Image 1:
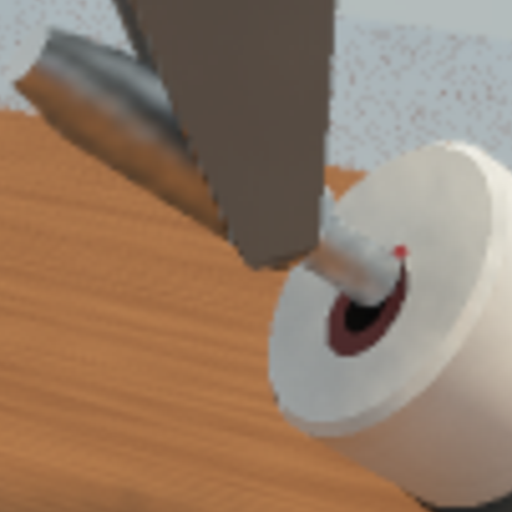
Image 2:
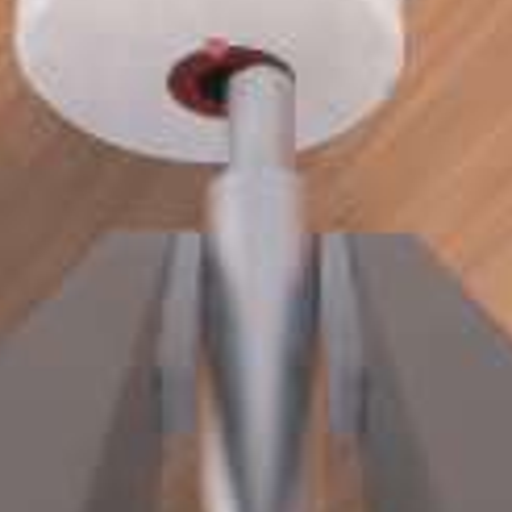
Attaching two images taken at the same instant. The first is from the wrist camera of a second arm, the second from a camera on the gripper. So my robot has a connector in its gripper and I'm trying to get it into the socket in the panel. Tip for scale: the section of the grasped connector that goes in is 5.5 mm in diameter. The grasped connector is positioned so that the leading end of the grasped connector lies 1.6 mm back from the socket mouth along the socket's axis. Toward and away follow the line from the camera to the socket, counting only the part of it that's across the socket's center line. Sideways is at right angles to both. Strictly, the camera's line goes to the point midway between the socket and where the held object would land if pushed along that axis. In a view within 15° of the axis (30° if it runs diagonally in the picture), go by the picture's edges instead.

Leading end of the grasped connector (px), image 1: (384, 284)
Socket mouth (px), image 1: (366, 306)
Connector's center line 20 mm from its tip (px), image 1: (223, 179)
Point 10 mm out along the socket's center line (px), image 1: (289, 256)
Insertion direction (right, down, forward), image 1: [0.74, 0.45, 0.50]
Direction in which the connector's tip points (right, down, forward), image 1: [0.74, 0.45, 0.50]
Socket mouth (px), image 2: (231, 84)
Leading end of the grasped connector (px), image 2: (261, 78)
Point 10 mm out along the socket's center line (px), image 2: (230, 187)
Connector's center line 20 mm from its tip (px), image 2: (261, 301)
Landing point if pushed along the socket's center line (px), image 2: (261, 62)
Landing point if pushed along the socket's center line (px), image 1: (397, 292)
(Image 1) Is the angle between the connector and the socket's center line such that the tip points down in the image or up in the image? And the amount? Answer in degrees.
0°
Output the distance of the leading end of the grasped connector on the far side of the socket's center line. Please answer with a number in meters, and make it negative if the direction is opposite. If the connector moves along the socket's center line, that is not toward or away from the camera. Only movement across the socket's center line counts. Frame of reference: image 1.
-0.003
